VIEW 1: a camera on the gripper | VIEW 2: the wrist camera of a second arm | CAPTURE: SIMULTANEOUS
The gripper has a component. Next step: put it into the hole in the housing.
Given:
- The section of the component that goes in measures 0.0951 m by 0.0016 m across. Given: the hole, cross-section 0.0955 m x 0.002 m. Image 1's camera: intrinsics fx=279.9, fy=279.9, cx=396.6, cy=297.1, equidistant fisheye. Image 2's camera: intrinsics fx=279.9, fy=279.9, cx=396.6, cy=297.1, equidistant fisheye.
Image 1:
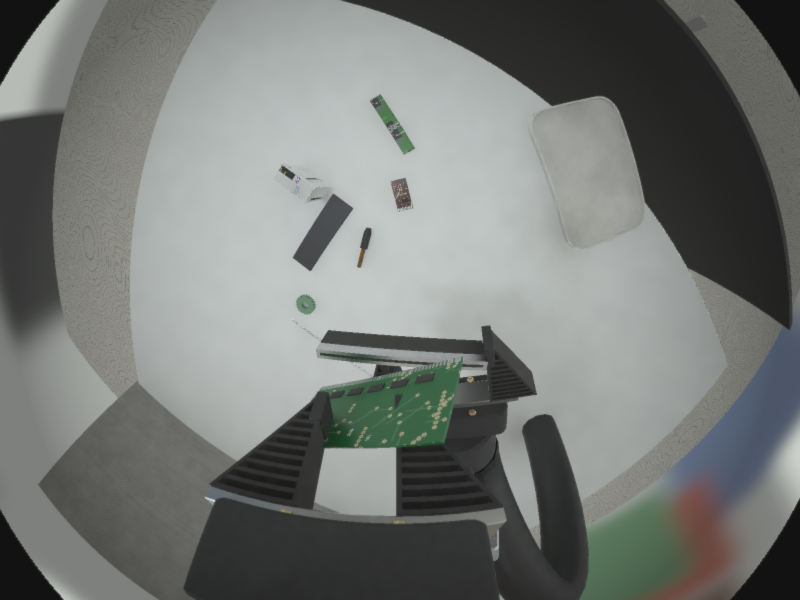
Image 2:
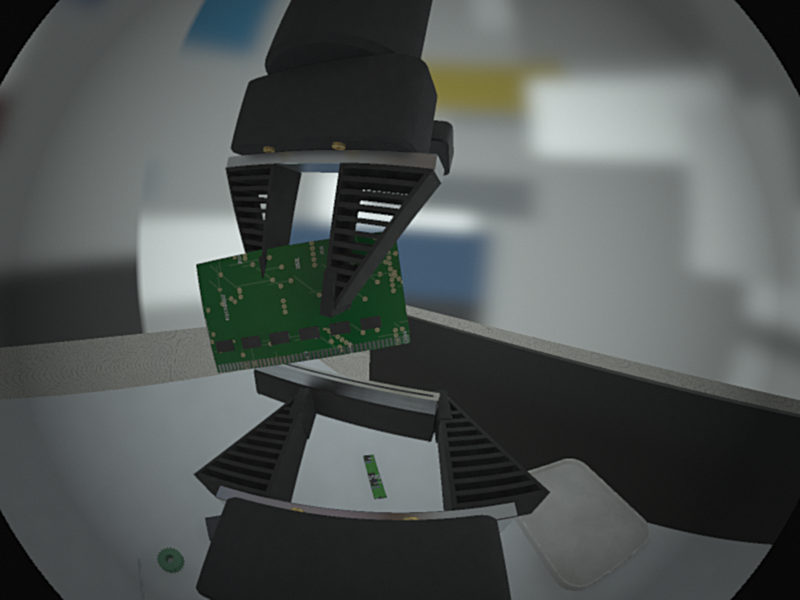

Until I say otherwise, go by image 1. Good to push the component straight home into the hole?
No. Swing the component's back end 12 deg right, pivoting on its leading end. Twist it 28 deg clockwise, as seen from its back end. Shift the component 8.0 mm right and 6.3 mm to the near side. Then push it straight in.
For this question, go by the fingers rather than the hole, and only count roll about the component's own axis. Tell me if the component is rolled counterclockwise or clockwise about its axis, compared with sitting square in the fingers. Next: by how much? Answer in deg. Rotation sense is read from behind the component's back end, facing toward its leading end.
counterclockwise, 28 deg
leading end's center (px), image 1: [382, 376]
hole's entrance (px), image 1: [399, 361]
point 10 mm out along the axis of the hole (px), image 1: [397, 372]
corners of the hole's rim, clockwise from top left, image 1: [322, 352], [479, 364], [479, 367], [323, 355]
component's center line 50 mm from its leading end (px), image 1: [341, 443]
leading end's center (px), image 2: [309, 360]
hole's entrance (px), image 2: [332, 376]
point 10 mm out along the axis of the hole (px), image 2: [331, 356]
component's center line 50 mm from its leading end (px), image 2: [290, 250]
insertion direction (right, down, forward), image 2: [-0.05, 0.98, 0.19]
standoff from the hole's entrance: 8.3 mm
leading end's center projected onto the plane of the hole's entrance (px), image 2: [310, 376]
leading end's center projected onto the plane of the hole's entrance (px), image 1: [384, 367]
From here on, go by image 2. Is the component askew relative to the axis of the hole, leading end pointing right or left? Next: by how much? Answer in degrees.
right, 10 deg
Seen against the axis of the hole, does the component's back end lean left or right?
left
